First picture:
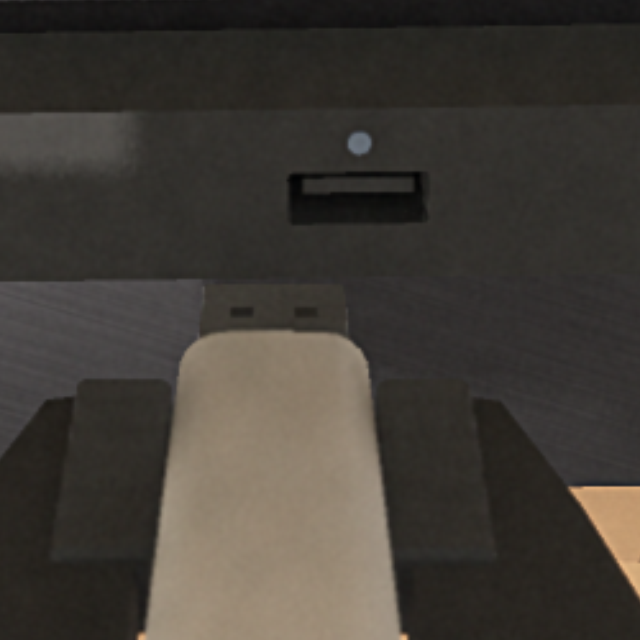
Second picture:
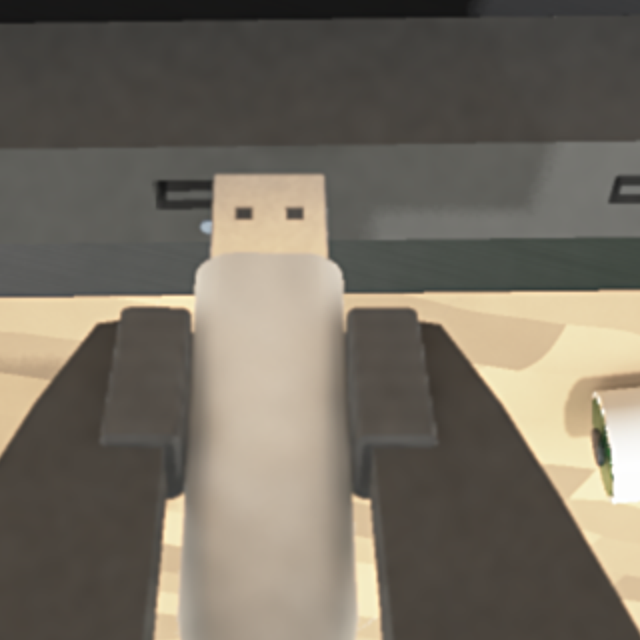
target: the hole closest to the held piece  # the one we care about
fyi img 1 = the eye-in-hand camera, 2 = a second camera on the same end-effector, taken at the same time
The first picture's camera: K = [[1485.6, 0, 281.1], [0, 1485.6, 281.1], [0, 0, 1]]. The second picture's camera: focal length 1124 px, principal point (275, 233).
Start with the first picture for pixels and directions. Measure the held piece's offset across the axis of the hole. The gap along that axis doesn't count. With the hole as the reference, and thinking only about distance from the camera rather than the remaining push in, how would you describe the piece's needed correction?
Closer to the camera
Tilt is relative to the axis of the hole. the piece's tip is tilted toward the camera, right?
no
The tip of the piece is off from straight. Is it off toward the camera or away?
away
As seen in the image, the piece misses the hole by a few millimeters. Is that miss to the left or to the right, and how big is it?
To the left, 7.8 mm
